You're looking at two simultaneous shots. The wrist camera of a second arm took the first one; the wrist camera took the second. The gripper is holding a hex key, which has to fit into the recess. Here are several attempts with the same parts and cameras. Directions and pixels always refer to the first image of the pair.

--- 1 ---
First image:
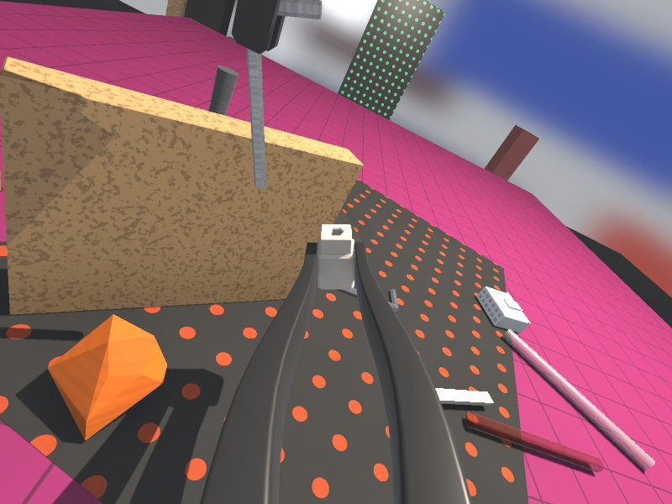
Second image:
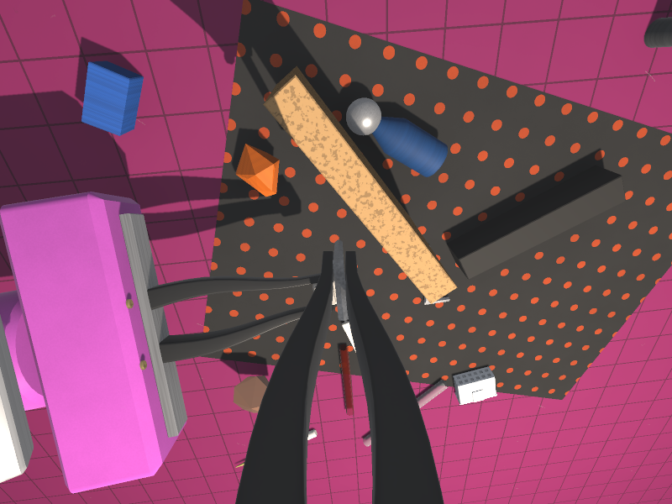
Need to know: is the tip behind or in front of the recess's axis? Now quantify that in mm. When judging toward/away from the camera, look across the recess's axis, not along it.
17 mm behind
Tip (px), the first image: [260, 186]
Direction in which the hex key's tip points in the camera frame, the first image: [-0.08, 0.81, 0.58]

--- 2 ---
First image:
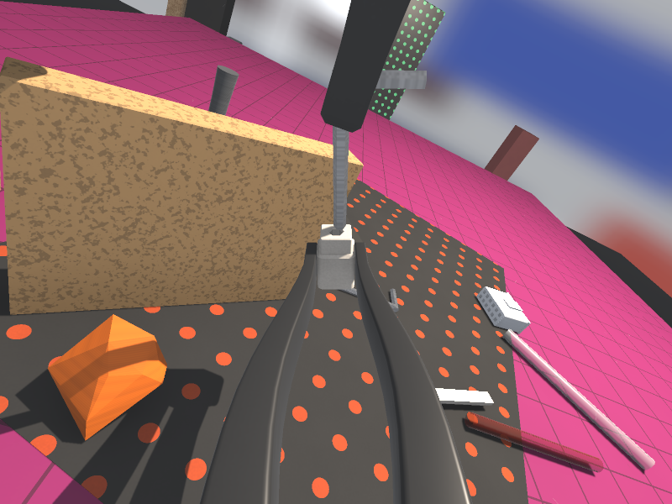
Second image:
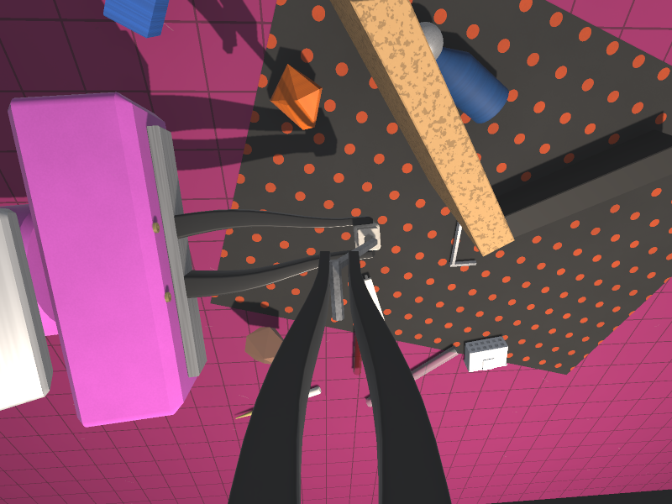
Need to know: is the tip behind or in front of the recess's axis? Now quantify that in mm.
3 mm behind
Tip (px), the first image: [339, 225]
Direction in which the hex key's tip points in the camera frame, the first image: [0.00, 0.56, 0.83]

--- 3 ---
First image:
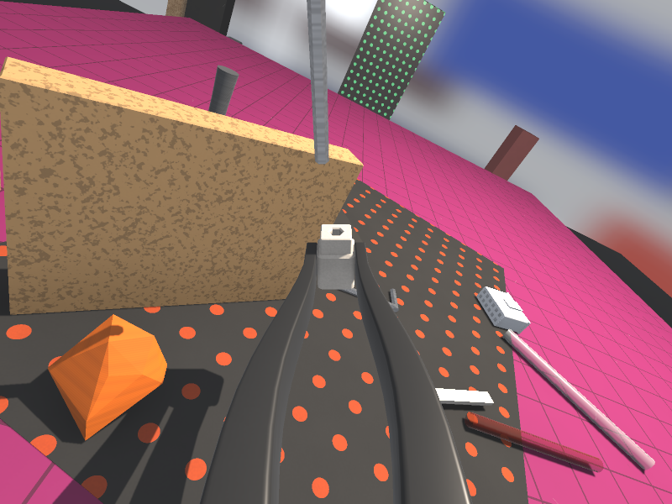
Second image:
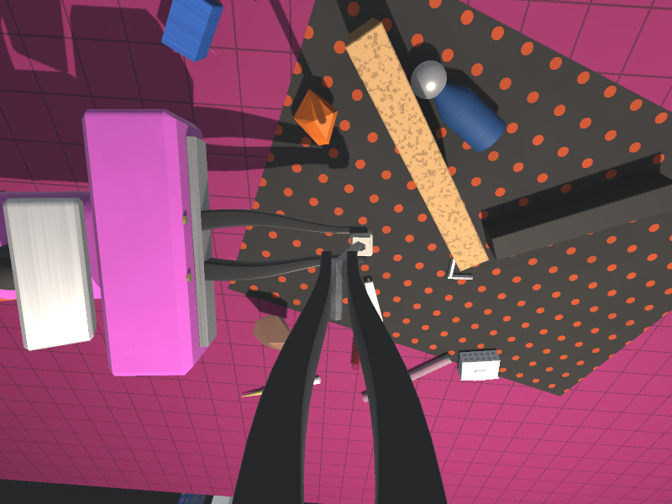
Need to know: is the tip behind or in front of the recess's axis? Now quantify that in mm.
1 mm in front
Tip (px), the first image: [322, 161]
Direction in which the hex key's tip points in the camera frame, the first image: [0.01, 0.75, 0.66]

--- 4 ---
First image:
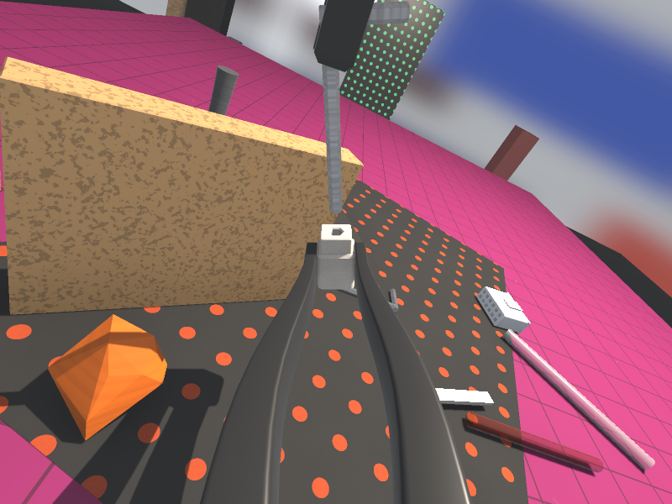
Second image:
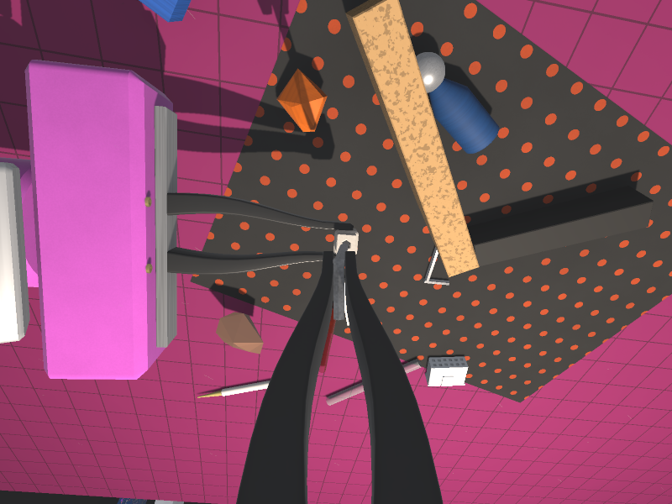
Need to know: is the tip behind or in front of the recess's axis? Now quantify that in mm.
1 mm in front
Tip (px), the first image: [336, 210]
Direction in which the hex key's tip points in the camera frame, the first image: [0.03, 0.78, 0.63]

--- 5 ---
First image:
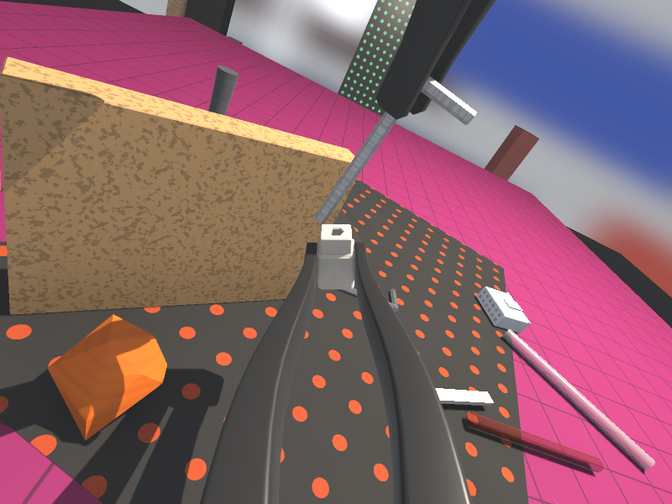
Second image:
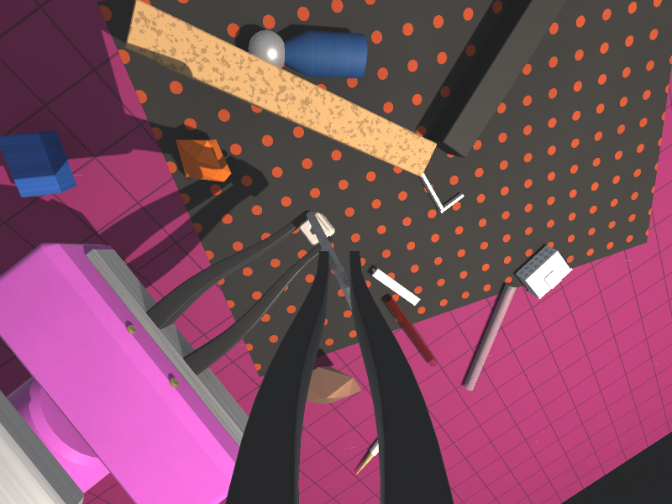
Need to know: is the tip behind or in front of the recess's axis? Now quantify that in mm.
4 mm behind
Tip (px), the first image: [319, 220]
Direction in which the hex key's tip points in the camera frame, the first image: [-0.53, 0.69, 0.50]
